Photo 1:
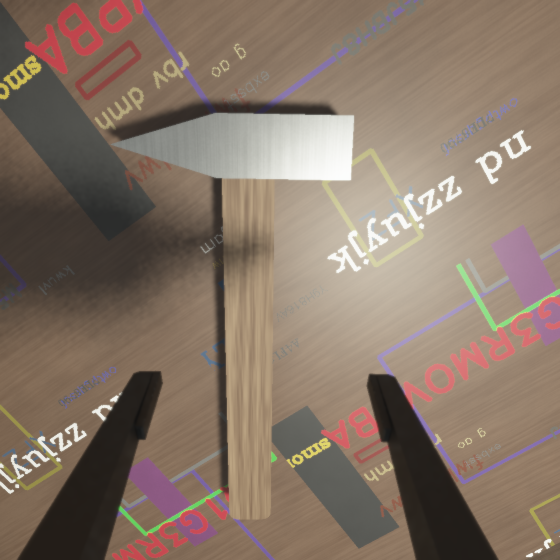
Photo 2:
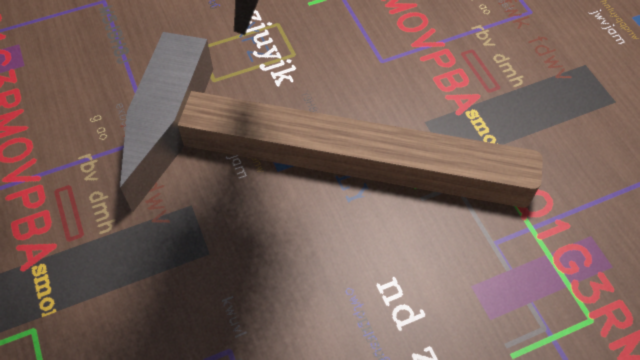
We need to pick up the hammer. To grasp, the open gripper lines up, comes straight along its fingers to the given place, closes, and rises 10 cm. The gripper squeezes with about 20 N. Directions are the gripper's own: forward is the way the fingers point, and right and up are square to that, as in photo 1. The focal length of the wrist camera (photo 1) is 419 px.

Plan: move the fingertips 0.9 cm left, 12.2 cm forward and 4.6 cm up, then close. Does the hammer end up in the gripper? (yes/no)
no
